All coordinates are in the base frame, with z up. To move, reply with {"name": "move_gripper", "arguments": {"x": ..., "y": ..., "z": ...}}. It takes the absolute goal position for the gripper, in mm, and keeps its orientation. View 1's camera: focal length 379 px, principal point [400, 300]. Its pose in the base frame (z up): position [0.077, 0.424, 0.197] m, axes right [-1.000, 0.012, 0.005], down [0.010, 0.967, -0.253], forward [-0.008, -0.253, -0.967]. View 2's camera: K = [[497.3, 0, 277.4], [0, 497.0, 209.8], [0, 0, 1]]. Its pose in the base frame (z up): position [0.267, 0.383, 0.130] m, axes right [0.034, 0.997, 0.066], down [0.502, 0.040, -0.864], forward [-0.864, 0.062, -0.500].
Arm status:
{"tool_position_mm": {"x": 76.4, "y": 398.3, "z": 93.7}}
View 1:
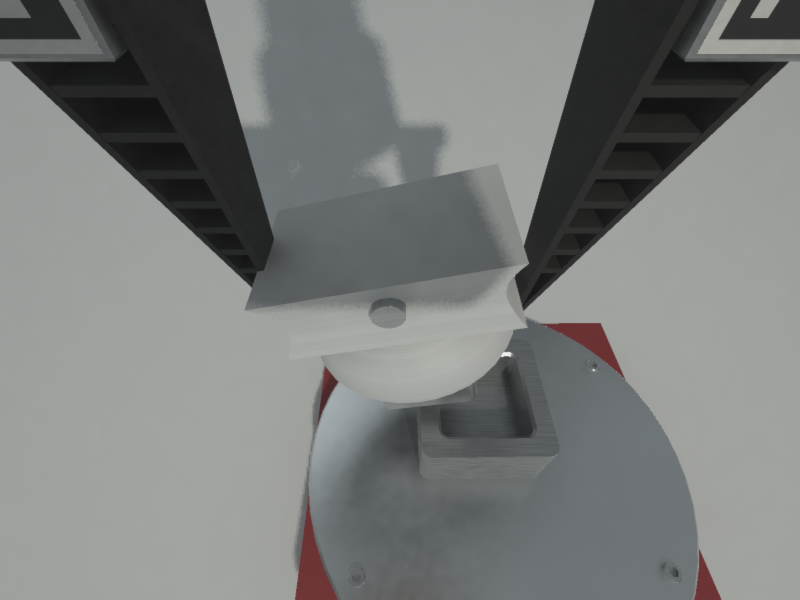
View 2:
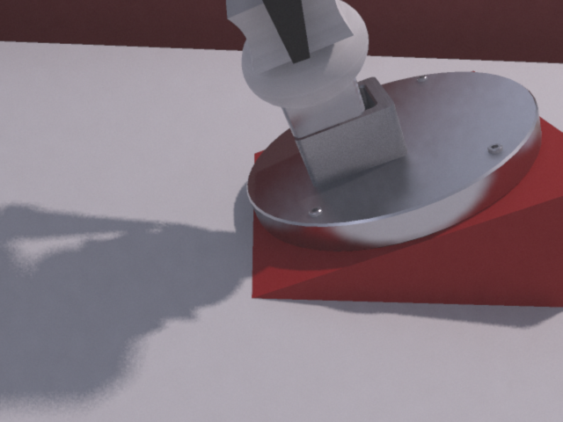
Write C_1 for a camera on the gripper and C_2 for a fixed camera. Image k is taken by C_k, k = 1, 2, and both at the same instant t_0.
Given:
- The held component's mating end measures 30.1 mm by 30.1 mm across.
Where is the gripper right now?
{"x": 76.4, "y": 398.3, "z": 93.7}
